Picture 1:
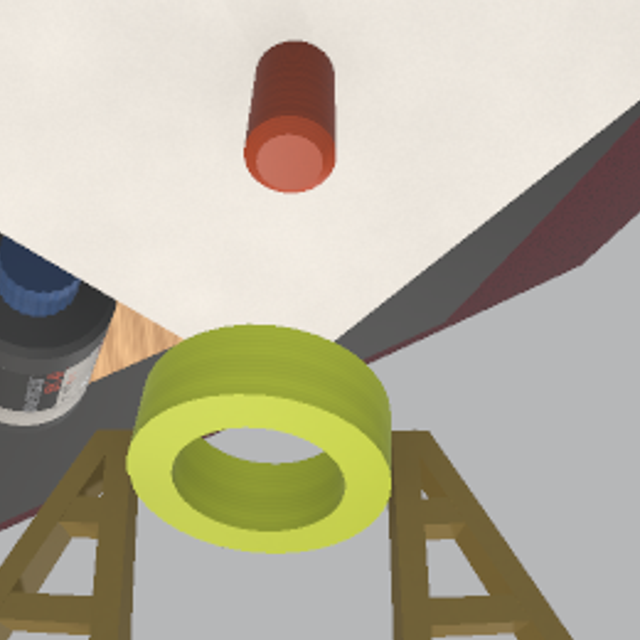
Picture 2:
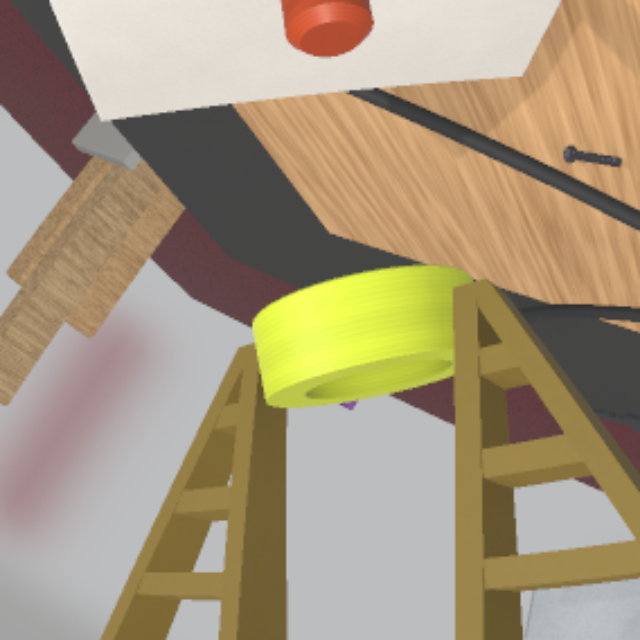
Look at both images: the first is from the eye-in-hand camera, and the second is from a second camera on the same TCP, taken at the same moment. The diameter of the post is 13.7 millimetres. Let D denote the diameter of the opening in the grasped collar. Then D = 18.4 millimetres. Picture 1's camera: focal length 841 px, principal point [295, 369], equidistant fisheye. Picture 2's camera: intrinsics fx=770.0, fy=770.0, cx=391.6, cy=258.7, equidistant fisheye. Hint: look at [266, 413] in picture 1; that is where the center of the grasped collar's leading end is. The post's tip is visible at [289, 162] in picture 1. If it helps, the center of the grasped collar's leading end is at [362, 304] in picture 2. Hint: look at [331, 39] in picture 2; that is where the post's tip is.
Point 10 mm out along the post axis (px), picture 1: [287, 202]
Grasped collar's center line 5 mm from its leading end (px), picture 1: [262, 448]
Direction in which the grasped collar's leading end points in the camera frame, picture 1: [0.07, -0.72, 0.69]
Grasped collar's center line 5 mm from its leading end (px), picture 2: [371, 342]
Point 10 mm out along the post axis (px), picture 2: [341, 95]
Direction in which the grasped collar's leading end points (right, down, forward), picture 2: [-0.22, -0.93, 0.30]
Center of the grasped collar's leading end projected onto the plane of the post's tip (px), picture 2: [315, 22]
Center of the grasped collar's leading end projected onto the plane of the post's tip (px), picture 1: [281, 194]
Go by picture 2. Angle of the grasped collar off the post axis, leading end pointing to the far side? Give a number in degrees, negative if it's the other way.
+1
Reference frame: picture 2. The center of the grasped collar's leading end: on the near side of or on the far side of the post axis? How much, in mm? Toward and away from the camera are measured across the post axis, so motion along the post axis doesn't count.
Near side, 5.4 mm
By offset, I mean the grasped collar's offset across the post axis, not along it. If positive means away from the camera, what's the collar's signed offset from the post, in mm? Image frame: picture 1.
+5.7 mm
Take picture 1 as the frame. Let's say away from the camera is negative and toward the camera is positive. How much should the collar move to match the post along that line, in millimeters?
+5.7 mm
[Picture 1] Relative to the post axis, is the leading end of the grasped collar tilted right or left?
Right
